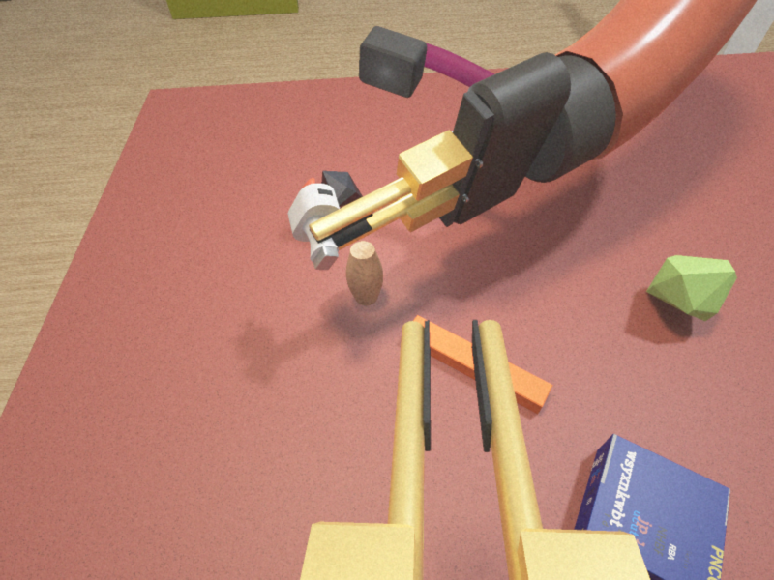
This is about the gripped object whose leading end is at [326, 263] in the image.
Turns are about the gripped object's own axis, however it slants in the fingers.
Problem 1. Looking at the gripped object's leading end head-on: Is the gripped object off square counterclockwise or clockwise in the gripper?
Clockwise
